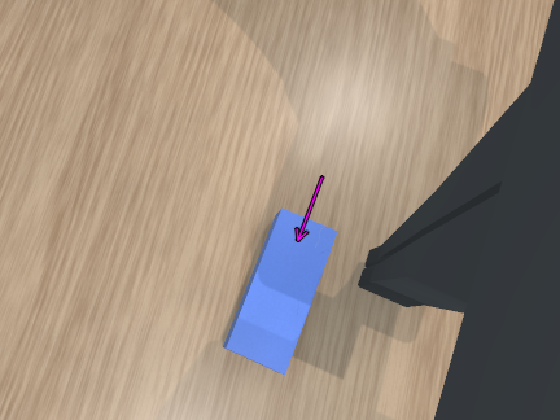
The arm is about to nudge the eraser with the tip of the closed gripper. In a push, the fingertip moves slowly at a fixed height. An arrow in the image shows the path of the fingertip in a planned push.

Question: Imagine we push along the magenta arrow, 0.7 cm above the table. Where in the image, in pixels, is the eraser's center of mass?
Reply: [279, 289]

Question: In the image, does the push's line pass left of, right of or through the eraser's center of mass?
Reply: Through it

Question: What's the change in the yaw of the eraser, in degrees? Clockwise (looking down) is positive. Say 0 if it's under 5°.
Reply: 0
